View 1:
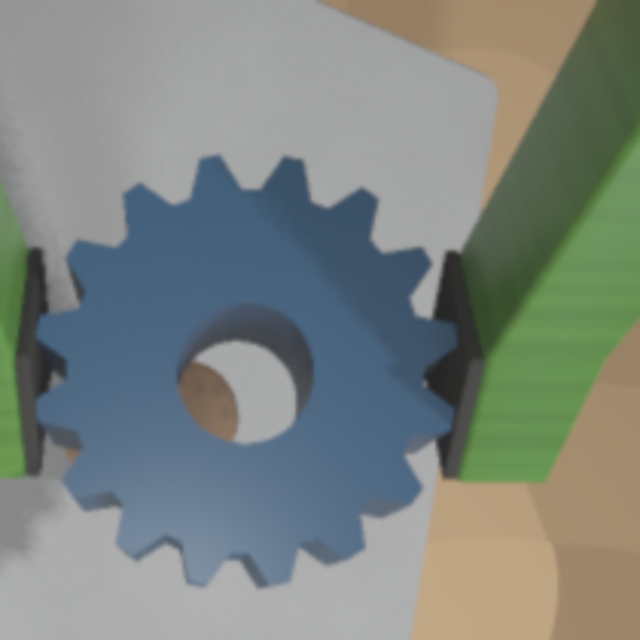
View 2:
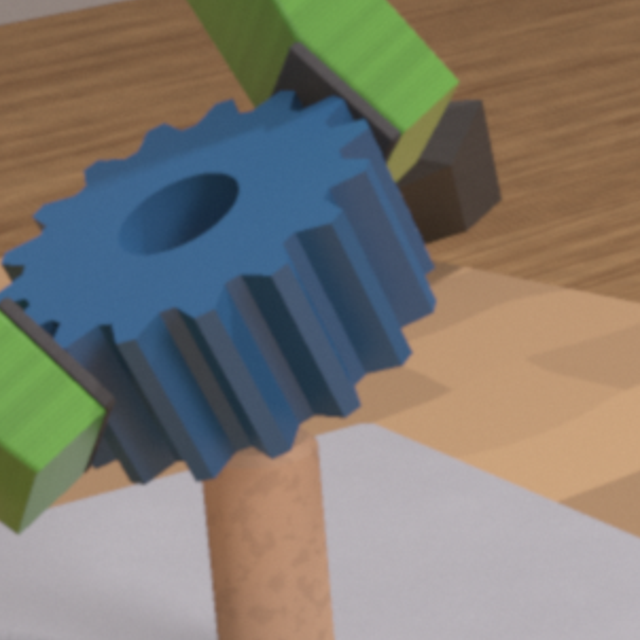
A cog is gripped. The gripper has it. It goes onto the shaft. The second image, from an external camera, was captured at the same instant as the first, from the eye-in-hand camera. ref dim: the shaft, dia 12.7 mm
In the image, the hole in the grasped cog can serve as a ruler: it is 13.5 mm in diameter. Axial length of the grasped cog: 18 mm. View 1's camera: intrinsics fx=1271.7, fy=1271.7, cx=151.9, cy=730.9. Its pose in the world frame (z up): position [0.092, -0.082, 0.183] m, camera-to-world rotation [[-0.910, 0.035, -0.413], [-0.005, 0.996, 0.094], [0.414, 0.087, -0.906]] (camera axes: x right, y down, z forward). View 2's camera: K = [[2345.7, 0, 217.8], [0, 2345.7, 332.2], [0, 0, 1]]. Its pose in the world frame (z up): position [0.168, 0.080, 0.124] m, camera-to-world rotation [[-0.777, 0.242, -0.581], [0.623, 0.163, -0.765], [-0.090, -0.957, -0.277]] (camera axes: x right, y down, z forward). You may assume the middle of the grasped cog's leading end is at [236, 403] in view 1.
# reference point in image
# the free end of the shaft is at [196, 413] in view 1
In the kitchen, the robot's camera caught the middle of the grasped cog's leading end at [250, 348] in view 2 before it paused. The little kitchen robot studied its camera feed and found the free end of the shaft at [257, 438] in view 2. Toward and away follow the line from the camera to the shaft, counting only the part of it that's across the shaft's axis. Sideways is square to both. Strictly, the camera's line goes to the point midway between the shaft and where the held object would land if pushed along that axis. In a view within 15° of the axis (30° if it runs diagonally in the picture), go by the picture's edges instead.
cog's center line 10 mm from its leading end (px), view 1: [241, 387]
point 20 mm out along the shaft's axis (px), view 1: [280, 387]
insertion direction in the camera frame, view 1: [-0.41, -0.09, 0.91]
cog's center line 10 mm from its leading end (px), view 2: [211, 274]
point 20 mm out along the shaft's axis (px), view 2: [241, 256]
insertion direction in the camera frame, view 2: [0.09, 0.96, 0.28]
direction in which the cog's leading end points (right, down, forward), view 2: [0.41, 0.76, 0.50]
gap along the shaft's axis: 10.1 mm
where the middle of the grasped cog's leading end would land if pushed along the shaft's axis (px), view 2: [259, 439]
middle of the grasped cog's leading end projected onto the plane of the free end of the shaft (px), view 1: [196, 415]

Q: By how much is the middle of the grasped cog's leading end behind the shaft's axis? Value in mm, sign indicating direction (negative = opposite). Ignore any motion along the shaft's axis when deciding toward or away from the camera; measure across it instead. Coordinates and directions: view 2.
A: -0.2

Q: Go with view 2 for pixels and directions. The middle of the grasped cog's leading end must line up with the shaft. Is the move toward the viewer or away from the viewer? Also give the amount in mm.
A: 0.2 mm away

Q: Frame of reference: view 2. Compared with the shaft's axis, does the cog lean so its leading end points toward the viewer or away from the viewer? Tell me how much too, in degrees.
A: 16.1 degrees away

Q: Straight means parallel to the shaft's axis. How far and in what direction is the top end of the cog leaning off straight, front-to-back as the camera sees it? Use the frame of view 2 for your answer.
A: 16.1° toward the camera

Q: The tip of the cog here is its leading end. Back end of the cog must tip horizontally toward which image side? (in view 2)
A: Right

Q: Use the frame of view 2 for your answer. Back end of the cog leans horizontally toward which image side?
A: Left

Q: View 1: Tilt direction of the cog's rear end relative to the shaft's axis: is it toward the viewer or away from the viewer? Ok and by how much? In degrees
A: 24.0 degrees toward

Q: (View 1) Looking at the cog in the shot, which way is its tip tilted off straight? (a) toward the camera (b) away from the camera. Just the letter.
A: b
